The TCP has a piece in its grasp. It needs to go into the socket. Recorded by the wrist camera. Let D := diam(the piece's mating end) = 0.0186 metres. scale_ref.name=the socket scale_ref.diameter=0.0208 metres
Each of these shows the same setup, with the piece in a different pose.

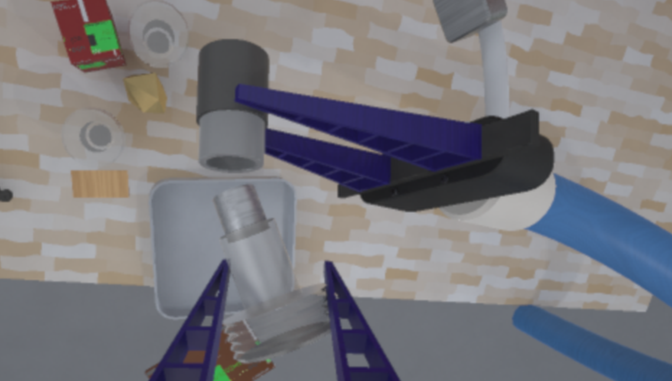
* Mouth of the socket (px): (231, 164)
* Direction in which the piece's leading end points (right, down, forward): [-0.35, -0.94, 0.03]

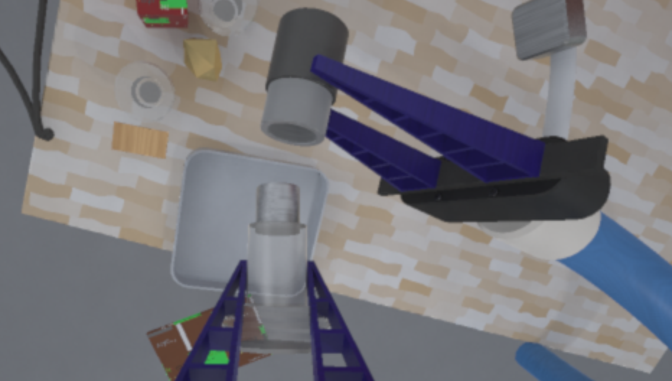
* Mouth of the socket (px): (291, 134)
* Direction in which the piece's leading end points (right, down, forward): [0.02, -0.99, 0.11]

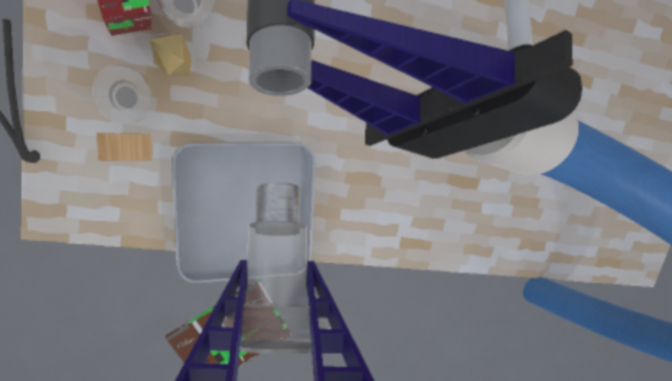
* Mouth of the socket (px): (279, 82)
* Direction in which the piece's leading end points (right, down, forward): [0.02, -0.99, 0.11]

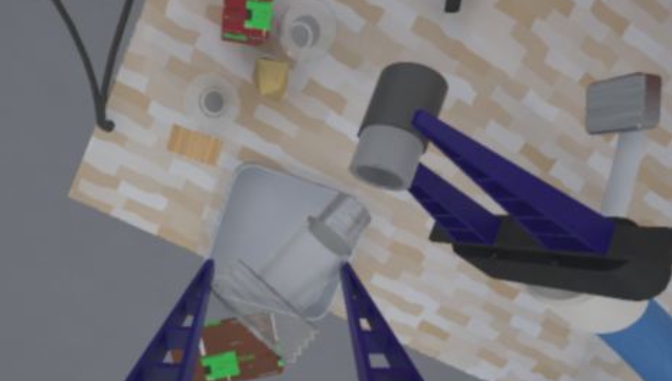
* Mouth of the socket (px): (378, 177)
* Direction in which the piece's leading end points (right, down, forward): [0.67, -0.74, 0.10]

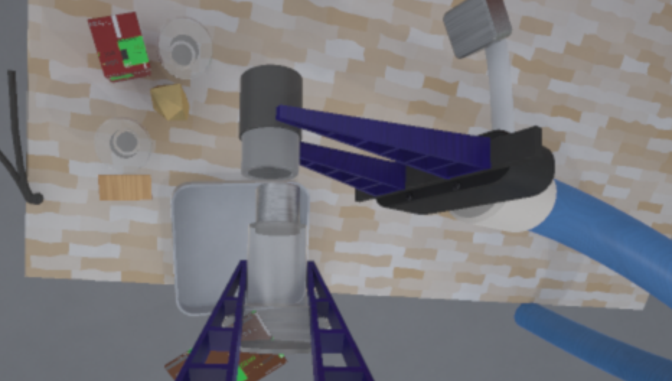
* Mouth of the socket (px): (269, 174)
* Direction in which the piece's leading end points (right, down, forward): [0.02, -0.99, 0.11]

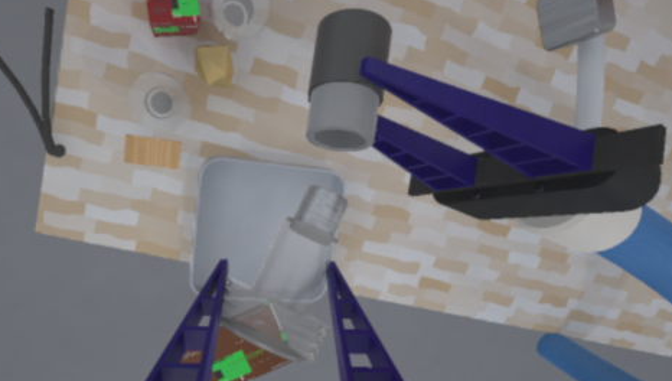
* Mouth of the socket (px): (338, 140)
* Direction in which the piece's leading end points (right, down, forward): [0.43, -0.90, 0.06]

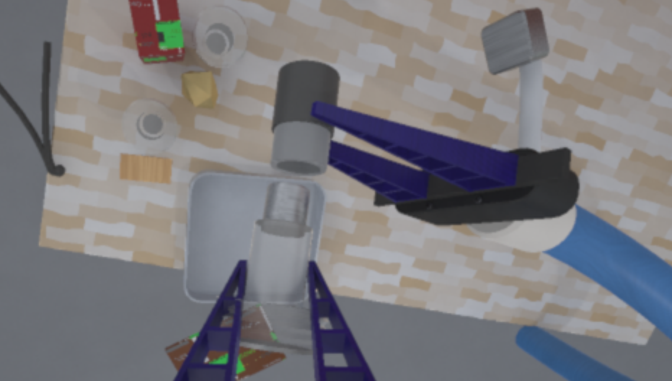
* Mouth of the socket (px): (298, 168)
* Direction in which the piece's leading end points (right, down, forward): [0.14, -0.98, 0.14]

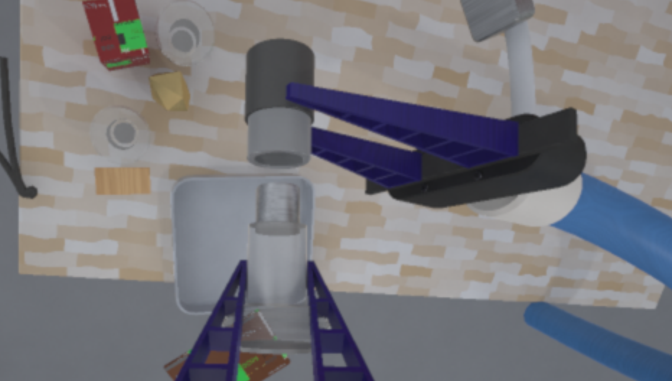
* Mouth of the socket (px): (278, 160)
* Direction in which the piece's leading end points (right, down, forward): [0.02, -0.99, 0.11]
